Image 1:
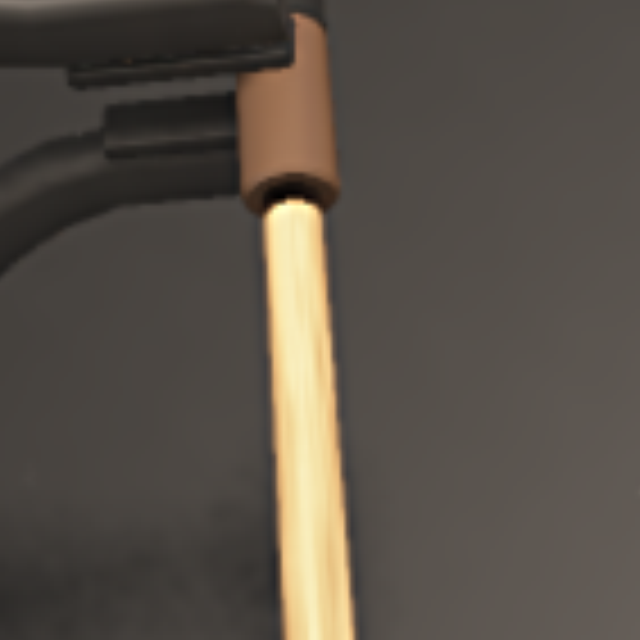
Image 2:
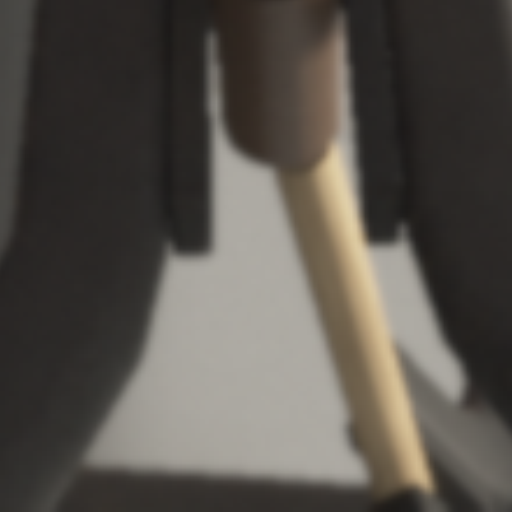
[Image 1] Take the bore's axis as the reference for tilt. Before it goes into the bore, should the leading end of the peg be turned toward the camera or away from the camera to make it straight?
toward
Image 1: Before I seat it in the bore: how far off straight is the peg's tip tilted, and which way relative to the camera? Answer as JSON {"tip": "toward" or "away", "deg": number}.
{"tip": "away", "deg": 9}
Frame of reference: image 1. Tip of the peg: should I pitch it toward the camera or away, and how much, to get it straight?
Toward, 9°
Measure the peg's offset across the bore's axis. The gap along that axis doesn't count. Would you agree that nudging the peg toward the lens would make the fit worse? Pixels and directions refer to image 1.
Yes
